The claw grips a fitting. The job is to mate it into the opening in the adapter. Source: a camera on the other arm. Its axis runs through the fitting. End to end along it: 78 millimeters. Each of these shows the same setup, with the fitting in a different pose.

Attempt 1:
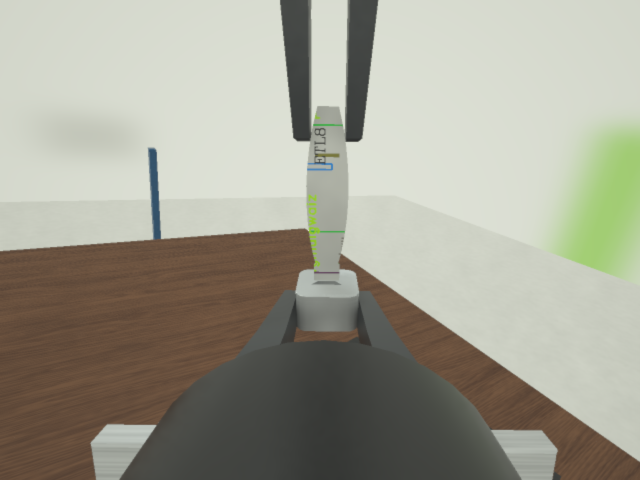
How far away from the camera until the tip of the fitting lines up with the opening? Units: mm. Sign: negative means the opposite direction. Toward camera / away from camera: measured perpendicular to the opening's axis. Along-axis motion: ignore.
0.0
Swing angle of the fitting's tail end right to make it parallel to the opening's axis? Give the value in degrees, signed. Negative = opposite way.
0
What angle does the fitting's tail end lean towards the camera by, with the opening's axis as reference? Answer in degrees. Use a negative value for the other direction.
0
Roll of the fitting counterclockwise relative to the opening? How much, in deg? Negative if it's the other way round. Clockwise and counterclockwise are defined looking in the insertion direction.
0
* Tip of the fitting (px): (326, 279)
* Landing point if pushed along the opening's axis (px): (326, 282)
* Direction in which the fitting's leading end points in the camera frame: [-0.01, 0.95, 0.31]

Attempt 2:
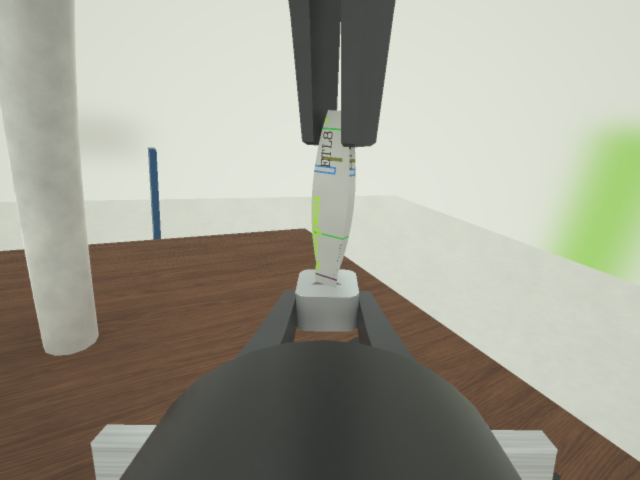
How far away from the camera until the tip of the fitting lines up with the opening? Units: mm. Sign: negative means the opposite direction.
1.8
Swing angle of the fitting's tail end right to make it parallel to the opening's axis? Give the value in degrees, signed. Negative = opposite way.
-3
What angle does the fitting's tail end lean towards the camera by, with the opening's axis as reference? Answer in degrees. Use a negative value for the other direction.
-1
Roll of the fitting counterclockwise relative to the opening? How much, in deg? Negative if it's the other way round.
-31
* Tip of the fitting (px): (326, 283)
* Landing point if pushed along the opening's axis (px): (326, 284)
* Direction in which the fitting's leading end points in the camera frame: [-0.07, 0.95, 0.30]

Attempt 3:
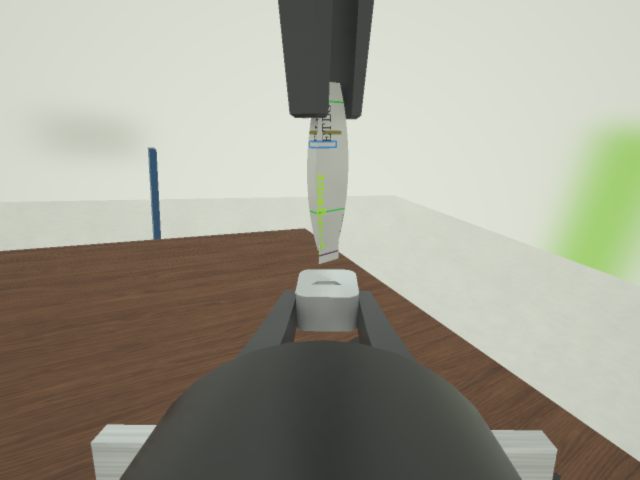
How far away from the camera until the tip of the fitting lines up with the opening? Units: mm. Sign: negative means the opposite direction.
-1.8
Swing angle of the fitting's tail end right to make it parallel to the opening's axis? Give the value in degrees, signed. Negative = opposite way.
0
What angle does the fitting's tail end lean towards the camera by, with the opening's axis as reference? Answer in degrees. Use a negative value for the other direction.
0
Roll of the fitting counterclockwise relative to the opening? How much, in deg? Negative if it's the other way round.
39
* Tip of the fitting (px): (327, 260)
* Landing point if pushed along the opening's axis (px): (326, 281)
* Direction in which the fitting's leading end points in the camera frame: [-0.01, 0.95, 0.32]

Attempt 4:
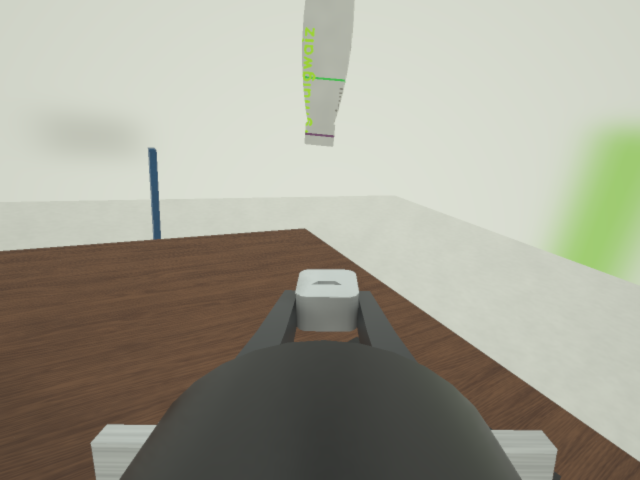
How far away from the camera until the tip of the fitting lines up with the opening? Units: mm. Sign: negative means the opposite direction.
2.4
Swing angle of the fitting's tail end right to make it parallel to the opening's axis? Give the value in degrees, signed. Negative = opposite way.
-5
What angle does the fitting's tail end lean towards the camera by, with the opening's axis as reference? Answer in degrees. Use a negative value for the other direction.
0
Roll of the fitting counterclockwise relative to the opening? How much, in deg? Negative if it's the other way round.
-5
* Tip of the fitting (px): (319, 145)
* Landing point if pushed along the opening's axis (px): (318, 285)
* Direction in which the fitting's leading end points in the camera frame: [-0.09, 0.95, 0.31]

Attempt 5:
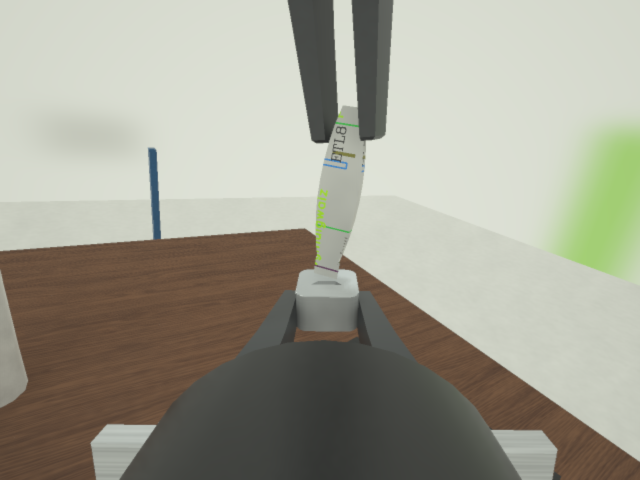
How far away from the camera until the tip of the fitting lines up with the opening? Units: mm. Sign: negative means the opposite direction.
-3.1
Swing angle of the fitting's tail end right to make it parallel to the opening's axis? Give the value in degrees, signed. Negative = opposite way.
-8
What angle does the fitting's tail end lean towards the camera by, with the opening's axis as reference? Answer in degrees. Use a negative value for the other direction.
0
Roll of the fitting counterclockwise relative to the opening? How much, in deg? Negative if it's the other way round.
-18
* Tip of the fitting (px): (325, 275)
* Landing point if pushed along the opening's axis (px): (325, 280)
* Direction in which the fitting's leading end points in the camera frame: [-0.15, 0.94, 0.32]
